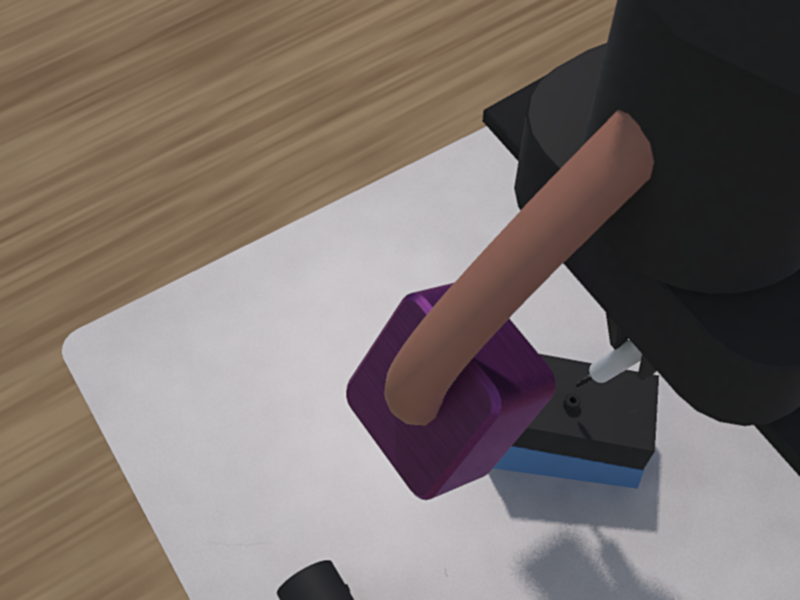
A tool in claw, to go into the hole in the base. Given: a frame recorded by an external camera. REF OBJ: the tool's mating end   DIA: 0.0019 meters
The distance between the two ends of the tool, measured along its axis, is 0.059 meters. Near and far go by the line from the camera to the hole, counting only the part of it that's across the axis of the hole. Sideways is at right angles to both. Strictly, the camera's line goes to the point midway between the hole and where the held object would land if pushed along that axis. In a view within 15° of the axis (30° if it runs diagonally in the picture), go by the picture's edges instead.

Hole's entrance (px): x=573, y=400
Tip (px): x=576, y=386
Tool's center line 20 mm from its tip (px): x=601, y=370
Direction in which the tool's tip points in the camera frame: [-0.26, 0.30, 0.92]
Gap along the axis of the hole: 8.0 mm
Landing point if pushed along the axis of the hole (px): x=571, y=397
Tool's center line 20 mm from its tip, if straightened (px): x=589, y=356
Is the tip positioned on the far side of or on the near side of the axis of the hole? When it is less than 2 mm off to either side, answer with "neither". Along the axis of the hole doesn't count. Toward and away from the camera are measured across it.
neither
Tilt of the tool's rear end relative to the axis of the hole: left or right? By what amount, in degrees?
Right, 15°
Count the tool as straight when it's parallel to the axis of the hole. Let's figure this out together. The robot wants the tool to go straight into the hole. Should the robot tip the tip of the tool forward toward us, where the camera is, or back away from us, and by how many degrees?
Forward toward us, 7 degrees.
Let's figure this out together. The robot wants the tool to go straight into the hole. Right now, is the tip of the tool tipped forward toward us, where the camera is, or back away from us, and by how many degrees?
Back away from us, 7 degrees.
